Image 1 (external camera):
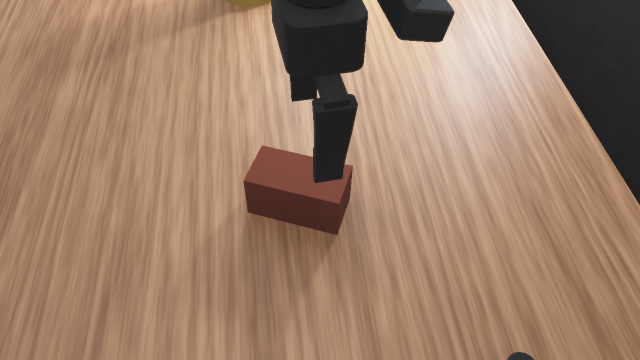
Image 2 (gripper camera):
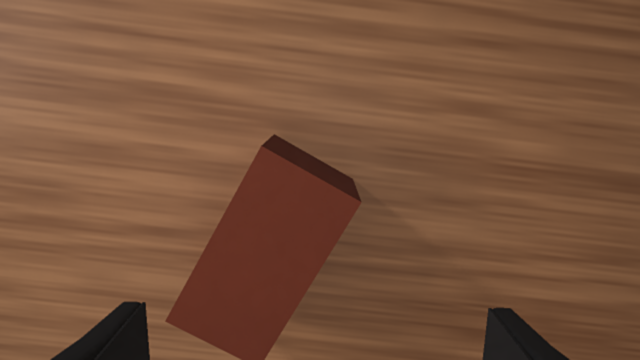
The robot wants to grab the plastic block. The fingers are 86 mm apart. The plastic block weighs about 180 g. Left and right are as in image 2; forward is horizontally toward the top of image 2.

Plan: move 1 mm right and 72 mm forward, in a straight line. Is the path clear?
Yes
